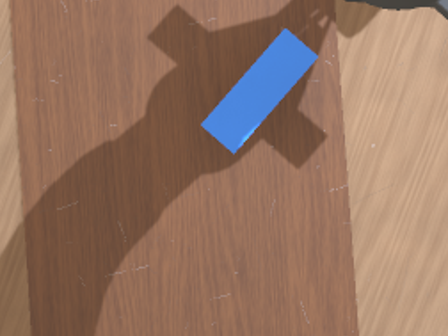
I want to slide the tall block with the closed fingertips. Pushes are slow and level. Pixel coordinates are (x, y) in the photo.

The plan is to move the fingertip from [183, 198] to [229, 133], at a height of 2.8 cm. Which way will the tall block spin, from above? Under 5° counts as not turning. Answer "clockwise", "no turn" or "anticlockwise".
no turn
